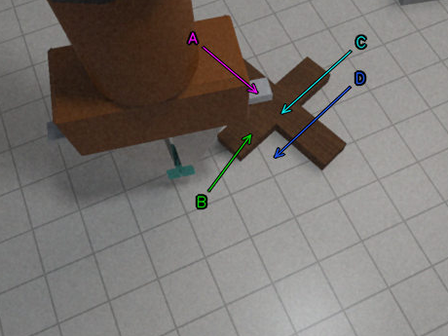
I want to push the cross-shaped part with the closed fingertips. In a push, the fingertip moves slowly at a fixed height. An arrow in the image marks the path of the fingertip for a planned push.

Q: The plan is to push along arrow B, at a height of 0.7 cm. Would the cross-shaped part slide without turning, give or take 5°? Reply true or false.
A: true
